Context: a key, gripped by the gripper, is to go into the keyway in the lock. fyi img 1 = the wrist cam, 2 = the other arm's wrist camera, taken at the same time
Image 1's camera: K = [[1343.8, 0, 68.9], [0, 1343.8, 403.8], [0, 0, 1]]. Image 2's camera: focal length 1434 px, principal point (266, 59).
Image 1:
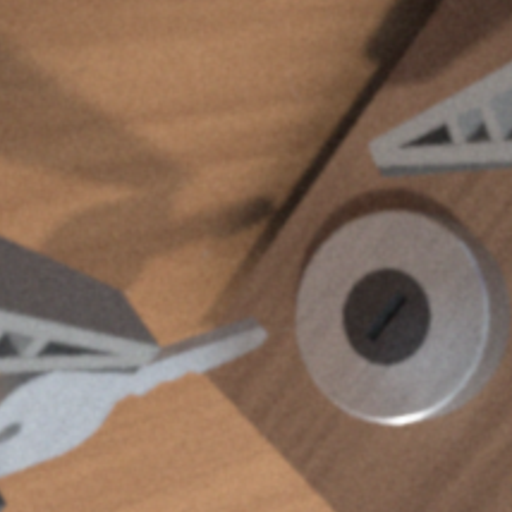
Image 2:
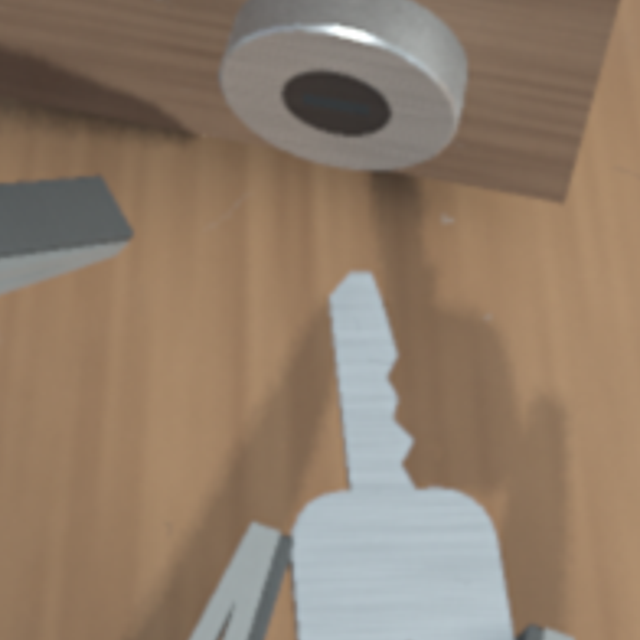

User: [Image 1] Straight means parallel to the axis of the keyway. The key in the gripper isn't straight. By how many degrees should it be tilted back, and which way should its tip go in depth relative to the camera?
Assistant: 12°, tip away from the camera
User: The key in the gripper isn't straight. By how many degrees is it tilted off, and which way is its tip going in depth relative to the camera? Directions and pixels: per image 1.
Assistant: 12°, tip toward the camera
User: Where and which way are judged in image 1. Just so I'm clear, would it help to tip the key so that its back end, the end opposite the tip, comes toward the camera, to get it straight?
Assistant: Yes
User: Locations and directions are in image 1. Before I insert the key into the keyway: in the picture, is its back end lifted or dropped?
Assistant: Dropped
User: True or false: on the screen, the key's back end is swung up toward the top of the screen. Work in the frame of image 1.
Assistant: False
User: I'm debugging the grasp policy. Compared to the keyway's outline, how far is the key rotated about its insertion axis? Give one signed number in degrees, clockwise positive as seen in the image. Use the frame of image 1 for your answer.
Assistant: 8°
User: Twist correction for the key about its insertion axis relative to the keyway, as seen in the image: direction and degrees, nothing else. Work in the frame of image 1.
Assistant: counterclockwise 8°
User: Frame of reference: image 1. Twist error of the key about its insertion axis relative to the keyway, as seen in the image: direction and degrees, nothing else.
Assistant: clockwise 8°
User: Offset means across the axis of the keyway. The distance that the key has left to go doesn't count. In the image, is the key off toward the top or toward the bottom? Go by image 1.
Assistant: Bottom
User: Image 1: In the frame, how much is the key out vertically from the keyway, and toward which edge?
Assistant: 2.4 mm, toward the bottom edge
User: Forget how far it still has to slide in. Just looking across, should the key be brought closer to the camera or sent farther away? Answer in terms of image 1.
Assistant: closer
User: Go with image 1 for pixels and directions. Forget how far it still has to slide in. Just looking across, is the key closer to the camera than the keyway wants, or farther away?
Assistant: farther away
